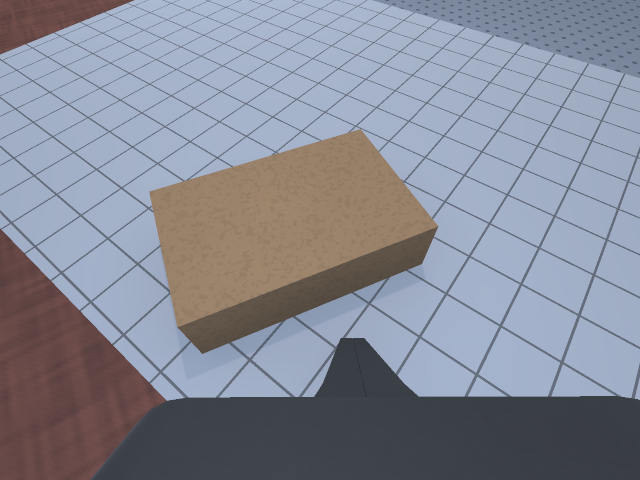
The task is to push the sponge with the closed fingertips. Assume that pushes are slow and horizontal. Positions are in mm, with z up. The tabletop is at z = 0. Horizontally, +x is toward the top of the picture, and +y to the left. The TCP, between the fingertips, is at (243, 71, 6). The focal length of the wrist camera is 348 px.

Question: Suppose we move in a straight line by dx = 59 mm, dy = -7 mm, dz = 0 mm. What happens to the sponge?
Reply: It slides, and turns counterclockwise by about 30° (seen from above).
